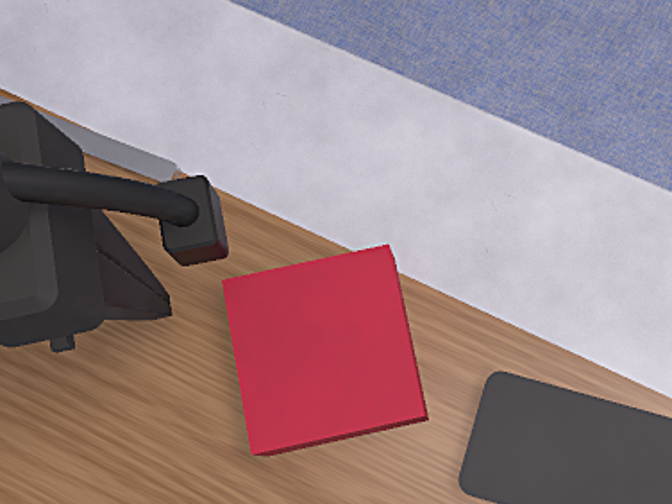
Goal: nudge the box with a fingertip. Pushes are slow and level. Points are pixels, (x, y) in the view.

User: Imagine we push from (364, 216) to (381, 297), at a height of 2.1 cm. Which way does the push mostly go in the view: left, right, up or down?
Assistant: down

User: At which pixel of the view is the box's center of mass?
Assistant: (327, 351)

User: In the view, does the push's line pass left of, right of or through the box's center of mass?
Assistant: Right of it

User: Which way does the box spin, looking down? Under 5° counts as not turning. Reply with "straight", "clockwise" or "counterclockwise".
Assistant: clockwise
